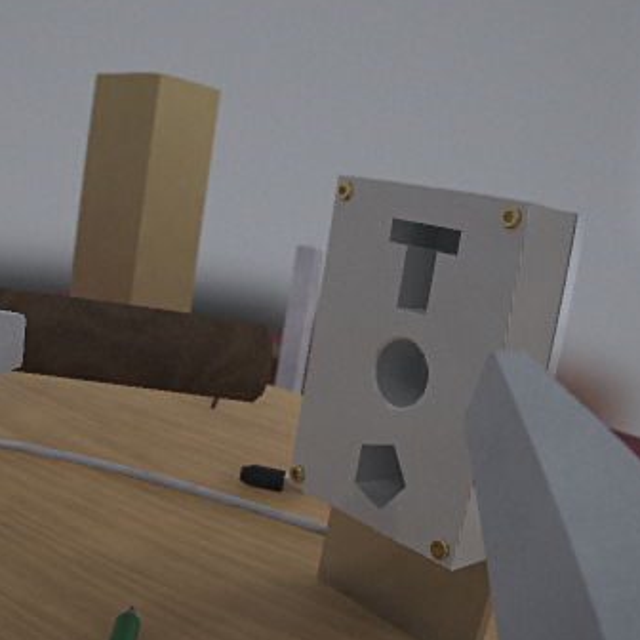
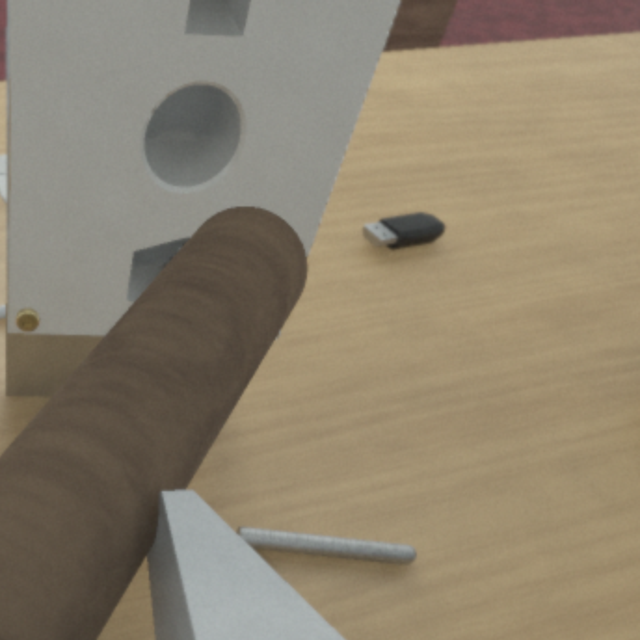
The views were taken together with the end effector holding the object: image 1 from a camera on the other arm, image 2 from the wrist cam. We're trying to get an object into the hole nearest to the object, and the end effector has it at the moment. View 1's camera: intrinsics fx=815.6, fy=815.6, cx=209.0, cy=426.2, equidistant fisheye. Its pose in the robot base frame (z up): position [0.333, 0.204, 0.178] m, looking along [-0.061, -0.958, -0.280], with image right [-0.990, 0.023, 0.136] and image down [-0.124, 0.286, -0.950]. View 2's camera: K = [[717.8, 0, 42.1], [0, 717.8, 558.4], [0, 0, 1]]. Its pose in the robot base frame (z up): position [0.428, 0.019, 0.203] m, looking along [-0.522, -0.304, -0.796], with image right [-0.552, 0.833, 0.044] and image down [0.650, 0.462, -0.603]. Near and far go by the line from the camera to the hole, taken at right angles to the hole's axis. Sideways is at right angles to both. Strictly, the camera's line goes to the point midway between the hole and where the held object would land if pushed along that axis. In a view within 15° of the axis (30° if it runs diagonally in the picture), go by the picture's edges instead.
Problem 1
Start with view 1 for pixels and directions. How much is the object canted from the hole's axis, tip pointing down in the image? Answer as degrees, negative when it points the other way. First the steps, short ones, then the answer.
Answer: Tip at (264, 364)
50 mm back along its center line: (82, 339)
If it were straight, that would be at (104, 367)
The difference has a component of 31.9 px up in the image
At about 3.94 px/mm, that's 31.9 / 3.94 = 8.1 mm
Its back end leans asin(8.1 / 50) = 9° that way, so its tip points down in the image
Answer: +9

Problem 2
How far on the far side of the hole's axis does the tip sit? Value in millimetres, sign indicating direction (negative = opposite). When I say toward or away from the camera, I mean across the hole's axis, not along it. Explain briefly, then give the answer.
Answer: View 1: tip at (264, 364), hole at (399, 373)
View 2: tip at (247, 265), hole at (192, 140)
Let g be the gap along the axis, d the offset away from view 1's camera, and s the offset downward in view 1
s ≈ -3.5 mm
In view 1 it looks 36.8 mm out along the axis: 0.64 g + 0.77 d + 0.01 s = 36.8
In view 2 it looks 2.1 mm across the axis (right is positive): -0.97 d - 0.25 s = 2.1
Solving: g = 59.1 mm, d = -1.3 mm
Answer: -1.3

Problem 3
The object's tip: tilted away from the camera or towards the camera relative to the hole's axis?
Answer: Towards
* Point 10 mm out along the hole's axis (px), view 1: (379, 373)
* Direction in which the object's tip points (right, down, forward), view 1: [0.98, 0.13, 0.15]
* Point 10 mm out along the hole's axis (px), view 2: (199, 160)
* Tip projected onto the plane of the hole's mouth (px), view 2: (197, 122)
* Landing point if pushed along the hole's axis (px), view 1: (402, 362)

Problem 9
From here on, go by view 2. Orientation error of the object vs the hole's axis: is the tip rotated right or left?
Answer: Right

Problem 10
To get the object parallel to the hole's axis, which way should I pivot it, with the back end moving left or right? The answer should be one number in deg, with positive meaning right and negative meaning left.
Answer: +25

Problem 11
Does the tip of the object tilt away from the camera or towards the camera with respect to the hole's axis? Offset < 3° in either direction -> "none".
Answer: Away

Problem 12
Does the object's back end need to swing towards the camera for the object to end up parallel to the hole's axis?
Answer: No
